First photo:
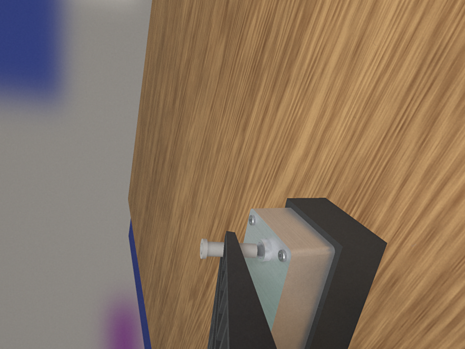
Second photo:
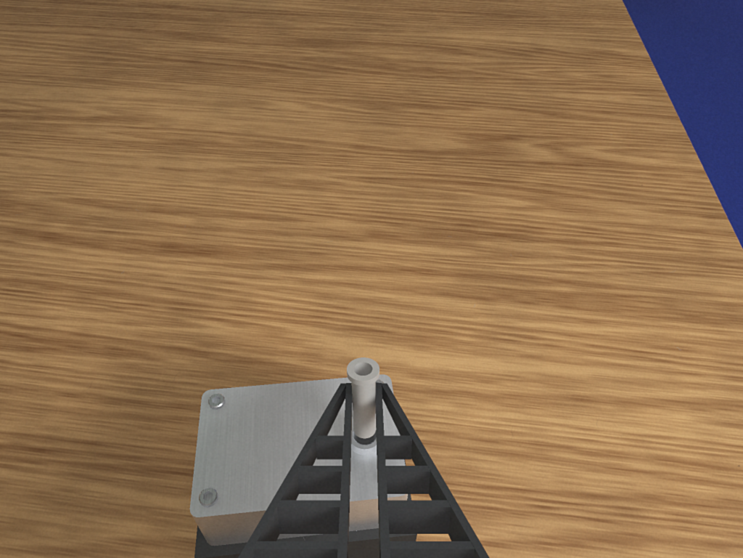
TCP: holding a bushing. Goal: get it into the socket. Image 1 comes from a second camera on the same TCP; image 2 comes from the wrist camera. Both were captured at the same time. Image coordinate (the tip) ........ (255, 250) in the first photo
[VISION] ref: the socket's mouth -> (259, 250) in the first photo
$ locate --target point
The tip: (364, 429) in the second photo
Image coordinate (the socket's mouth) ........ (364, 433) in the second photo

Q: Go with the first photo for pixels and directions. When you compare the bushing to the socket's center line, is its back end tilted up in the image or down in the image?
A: Up
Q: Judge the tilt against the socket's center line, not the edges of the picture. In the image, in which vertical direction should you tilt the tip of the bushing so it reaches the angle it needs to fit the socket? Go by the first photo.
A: Up
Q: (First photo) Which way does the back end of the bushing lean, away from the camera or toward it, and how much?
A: Away from the camera, 9 degrees.
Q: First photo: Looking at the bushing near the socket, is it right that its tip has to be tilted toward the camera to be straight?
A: No
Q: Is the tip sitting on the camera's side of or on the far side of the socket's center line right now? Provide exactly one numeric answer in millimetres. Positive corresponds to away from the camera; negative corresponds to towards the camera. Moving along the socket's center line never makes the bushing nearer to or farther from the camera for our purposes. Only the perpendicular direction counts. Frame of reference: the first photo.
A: 0.0
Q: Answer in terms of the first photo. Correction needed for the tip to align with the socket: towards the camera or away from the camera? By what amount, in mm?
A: 0.0 mm
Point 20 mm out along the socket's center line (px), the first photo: (222, 253)
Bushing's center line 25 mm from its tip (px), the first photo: (205, 248)
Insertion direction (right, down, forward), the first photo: [0.92, 0.02, 0.40]
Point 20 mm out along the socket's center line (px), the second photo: (364, 400)
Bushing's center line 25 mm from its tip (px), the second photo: (363, 373)
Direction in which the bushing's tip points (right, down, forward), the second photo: [0.02, 0.81, 0.59]
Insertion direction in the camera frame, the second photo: [0.00, 0.69, 0.73]
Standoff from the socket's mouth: 2.6 mm
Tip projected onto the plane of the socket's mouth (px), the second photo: (364, 433)
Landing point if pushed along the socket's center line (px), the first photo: (259, 250)
